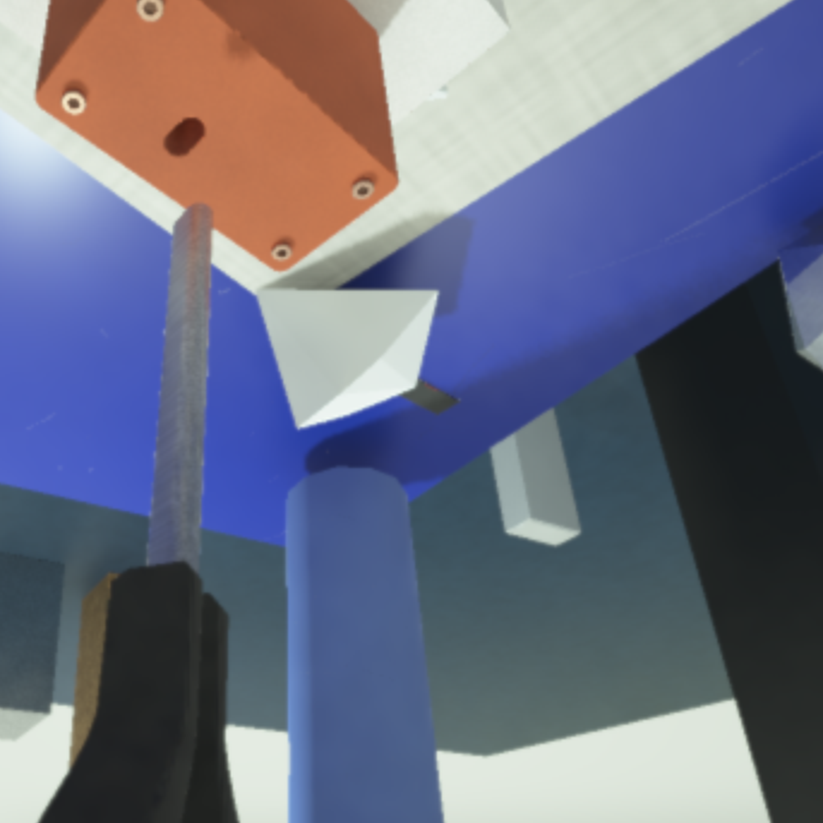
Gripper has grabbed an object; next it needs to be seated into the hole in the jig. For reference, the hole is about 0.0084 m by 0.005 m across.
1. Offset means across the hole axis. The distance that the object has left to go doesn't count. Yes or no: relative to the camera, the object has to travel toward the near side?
Yes

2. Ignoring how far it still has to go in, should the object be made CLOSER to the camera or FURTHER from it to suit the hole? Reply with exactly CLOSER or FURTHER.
CLOSER

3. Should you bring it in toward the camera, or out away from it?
In toward the camera

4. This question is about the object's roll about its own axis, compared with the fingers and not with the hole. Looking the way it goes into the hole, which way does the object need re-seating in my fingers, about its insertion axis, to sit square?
Clockwise

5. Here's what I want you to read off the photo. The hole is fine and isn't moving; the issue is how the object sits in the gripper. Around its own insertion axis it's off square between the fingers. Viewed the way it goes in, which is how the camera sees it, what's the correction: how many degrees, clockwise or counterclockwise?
31 degrees clockwise

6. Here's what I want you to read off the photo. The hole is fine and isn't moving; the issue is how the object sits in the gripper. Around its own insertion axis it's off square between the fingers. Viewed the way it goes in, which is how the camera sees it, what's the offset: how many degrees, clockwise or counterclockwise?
31 degrees counterclockwise

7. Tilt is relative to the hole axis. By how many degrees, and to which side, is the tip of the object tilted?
2° to the right

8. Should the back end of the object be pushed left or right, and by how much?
Right, 2°

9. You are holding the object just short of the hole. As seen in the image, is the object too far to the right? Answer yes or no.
Yes

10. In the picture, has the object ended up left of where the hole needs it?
No

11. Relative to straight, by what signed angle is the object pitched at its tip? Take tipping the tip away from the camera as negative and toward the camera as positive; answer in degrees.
-4°

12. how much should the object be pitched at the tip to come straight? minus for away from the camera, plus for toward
+4°

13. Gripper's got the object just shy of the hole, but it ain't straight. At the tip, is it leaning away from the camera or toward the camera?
Away
